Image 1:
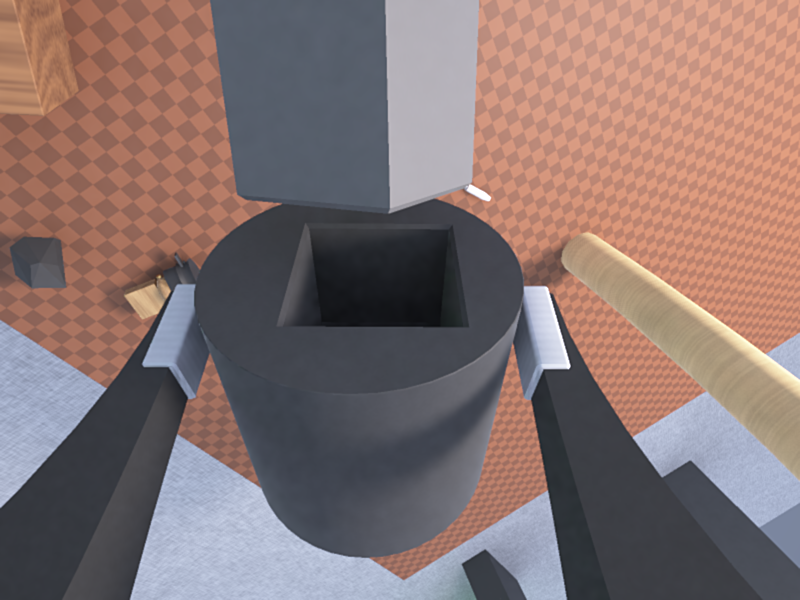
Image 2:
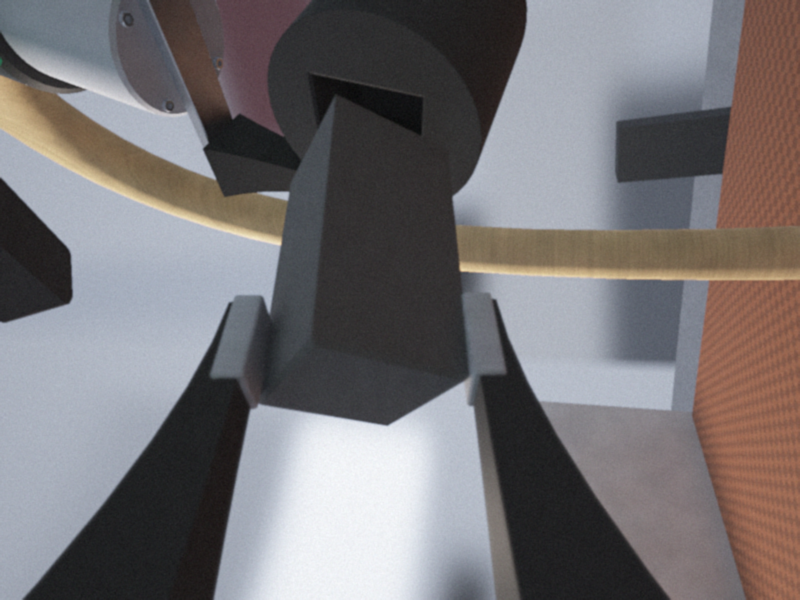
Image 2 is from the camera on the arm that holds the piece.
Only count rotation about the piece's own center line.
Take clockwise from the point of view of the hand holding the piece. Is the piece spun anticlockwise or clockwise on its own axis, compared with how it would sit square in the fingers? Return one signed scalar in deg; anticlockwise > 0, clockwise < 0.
-30.0
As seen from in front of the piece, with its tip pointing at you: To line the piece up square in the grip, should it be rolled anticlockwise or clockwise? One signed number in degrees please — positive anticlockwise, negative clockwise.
-30.0
